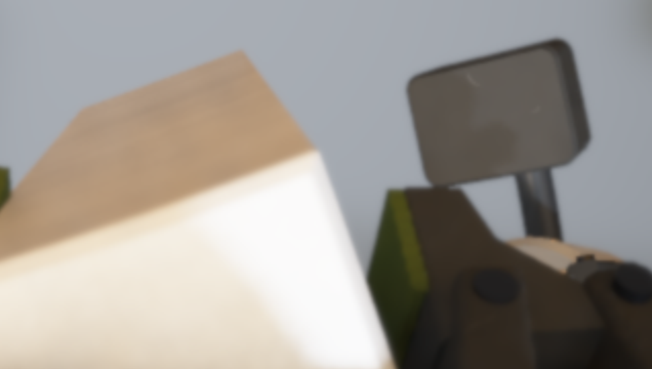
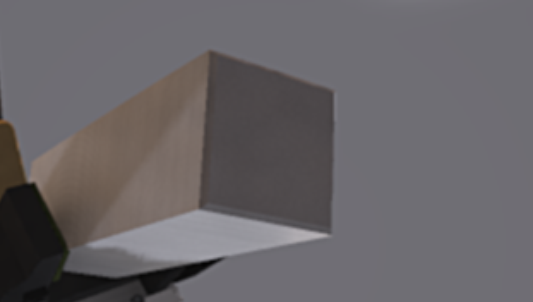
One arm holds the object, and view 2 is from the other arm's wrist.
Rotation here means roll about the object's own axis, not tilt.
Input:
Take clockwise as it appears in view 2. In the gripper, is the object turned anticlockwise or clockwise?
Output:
clockwise
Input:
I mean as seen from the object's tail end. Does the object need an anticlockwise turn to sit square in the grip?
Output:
no
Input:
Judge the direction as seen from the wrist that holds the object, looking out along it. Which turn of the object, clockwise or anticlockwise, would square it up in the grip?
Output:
clockwise
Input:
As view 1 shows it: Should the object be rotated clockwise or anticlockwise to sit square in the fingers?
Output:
clockwise
